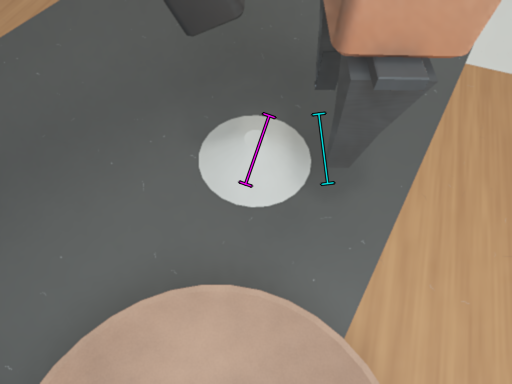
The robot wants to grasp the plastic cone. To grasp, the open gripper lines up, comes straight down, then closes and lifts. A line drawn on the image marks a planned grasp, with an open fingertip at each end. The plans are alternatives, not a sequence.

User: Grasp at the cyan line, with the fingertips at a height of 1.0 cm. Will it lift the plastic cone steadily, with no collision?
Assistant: No

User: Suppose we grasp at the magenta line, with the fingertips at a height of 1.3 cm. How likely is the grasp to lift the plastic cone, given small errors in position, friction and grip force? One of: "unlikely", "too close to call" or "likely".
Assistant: unlikely
